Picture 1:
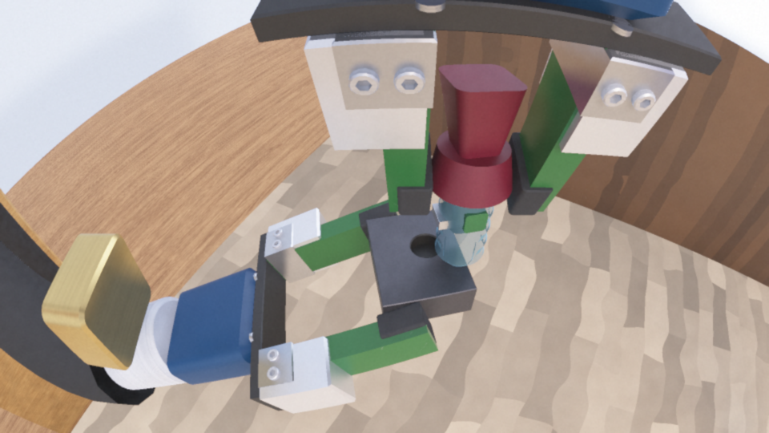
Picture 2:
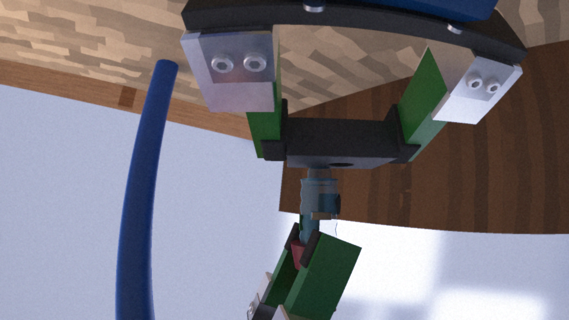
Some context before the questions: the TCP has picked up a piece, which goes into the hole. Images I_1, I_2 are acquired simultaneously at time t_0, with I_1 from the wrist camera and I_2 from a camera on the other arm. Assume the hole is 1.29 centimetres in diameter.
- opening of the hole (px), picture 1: (426, 245)
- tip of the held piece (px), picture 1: (457, 256)
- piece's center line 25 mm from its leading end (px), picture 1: (465, 211)
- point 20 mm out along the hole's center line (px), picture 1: (428, 210)
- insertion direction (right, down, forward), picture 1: [0.05, 0.72, 0.69]
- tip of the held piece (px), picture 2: (319, 167)
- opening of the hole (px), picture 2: (340, 164)
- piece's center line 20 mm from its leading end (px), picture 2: (319, 205)
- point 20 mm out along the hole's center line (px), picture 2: (340, 206)
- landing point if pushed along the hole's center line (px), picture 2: (319, 167)
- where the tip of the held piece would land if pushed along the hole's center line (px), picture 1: (457, 256)

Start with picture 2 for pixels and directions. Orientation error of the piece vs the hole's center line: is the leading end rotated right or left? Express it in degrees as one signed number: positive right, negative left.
0.0

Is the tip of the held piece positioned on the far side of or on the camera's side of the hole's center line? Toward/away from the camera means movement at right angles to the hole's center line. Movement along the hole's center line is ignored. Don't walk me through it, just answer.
far side

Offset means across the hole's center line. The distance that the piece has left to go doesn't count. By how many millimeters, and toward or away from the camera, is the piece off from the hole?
9.8 mm away from the camera.
